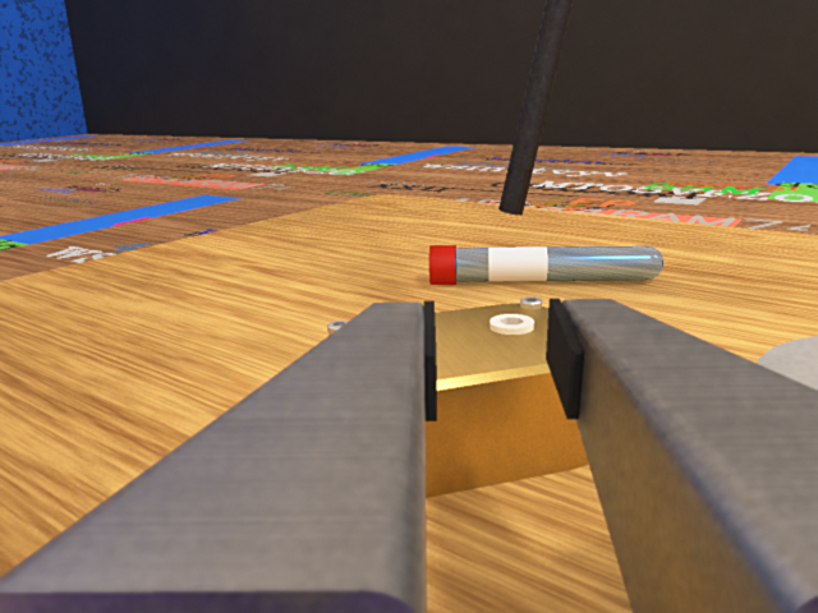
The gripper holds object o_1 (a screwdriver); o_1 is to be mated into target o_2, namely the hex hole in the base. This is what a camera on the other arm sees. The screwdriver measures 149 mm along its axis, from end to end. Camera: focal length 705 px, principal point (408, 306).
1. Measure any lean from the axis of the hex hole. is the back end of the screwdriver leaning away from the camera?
yes

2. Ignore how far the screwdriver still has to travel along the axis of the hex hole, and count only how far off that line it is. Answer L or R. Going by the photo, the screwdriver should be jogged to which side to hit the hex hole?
R

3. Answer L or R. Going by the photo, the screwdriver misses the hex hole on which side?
L

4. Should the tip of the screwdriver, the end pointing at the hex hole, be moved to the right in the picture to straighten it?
Yes

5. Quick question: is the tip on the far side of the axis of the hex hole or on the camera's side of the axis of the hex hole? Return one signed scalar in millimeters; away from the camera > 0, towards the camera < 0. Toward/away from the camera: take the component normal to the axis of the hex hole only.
+1

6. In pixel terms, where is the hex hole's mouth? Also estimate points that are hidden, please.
(511, 321)

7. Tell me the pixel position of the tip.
(510, 213)

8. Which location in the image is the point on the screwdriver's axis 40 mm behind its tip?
(554, 23)

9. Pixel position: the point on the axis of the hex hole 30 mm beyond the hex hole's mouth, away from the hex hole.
(513, 190)

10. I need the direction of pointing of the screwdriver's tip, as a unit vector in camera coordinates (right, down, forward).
[-0.20, 0.95, 0.23]

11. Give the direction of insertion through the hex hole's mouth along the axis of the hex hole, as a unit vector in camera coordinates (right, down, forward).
[0.04, 0.95, 0.32]

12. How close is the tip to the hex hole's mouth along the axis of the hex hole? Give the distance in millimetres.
25 mm

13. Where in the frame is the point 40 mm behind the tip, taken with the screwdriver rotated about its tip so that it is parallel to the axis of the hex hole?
(512, 18)

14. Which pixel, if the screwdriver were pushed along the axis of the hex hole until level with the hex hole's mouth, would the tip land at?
(509, 319)
